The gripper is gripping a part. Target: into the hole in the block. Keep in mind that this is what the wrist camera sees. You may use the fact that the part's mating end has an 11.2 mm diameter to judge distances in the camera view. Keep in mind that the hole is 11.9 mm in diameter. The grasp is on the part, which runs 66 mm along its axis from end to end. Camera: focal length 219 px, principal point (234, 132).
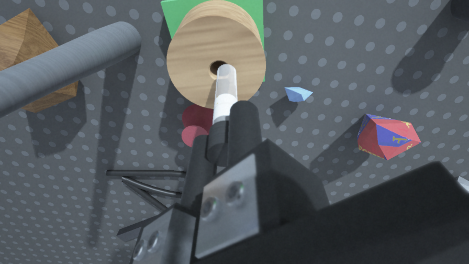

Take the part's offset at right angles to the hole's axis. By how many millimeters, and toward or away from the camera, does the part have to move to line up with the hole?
1 mm away from the camera.
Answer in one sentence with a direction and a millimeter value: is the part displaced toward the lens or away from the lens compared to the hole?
It is displaced 1 mm toward the lens.
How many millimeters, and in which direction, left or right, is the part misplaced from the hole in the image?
4 mm, right
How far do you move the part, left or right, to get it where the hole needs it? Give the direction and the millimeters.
4 mm left
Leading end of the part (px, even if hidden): (226, 72)
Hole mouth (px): (219, 70)
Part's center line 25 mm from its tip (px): (226, 95)
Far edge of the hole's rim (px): (219, 79)
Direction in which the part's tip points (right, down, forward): [-0.02, -0.67, 0.74]
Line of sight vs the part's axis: 27°
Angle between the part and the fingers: 2°
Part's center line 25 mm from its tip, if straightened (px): (225, 95)
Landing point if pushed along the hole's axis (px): (226, 69)
